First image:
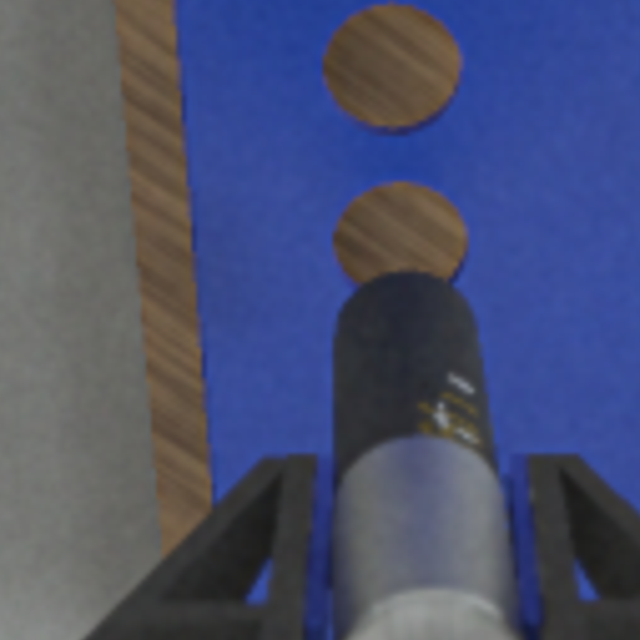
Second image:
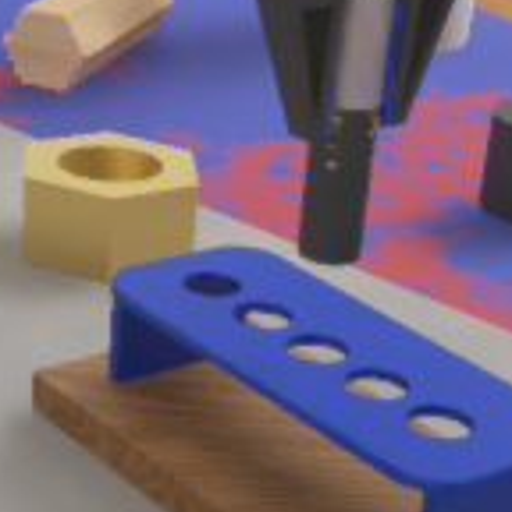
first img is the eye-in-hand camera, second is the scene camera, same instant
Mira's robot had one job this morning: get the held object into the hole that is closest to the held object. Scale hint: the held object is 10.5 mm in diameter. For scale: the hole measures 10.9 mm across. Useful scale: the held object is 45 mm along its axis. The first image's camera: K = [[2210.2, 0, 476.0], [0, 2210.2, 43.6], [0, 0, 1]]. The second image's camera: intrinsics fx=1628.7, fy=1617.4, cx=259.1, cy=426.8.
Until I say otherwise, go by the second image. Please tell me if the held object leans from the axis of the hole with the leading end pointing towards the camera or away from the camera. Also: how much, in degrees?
0°

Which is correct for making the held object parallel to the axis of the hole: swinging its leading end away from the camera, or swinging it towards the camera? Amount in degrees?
0°

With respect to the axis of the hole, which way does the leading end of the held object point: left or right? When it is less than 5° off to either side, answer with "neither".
neither

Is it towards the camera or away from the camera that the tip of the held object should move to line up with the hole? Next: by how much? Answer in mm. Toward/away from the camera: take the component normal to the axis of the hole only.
0.0 mm

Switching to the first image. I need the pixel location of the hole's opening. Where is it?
(400, 246)

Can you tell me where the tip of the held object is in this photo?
(405, 334)

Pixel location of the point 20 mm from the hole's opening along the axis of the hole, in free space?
(407, 353)

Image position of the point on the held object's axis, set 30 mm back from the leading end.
(421, 546)

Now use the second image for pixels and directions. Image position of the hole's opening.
(317, 347)

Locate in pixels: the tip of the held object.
(328, 255)

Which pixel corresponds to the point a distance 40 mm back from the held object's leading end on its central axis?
(358, 10)

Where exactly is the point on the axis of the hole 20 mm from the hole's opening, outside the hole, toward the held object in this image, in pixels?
(330, 237)

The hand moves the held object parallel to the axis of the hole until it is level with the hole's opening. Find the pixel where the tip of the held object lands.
(317, 347)

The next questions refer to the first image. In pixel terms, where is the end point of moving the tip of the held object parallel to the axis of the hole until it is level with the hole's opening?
(400, 245)
